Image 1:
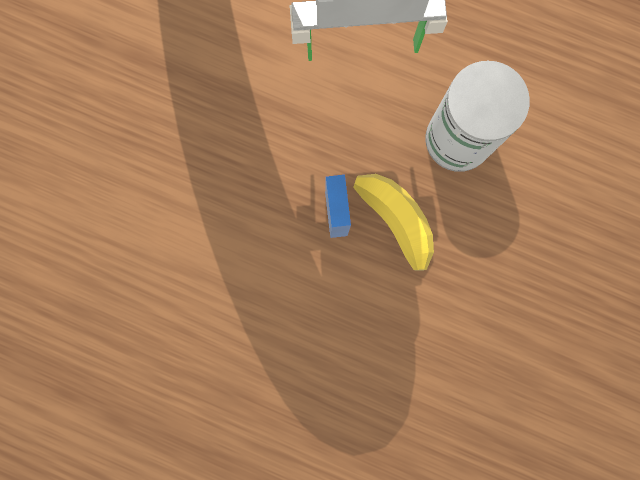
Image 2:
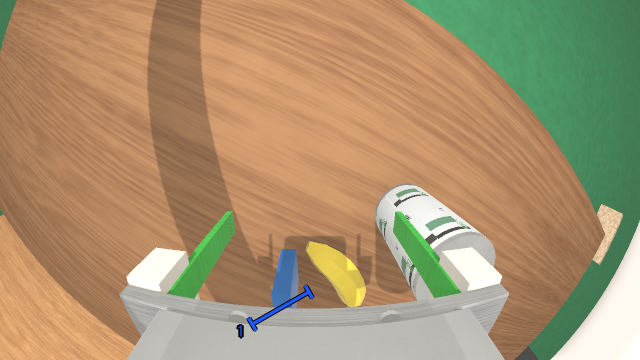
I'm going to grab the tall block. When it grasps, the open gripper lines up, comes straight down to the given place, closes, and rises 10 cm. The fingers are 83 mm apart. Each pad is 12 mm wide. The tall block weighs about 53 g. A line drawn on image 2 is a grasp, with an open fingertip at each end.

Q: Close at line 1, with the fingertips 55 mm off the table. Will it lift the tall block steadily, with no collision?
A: No.
